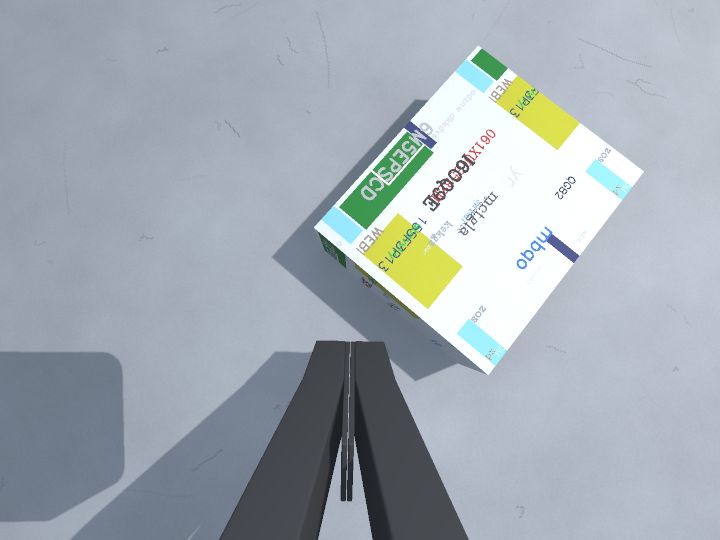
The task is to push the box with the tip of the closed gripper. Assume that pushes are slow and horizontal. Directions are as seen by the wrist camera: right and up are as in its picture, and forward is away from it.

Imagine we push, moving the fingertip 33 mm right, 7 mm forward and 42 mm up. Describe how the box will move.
It slides along with almost no turn.
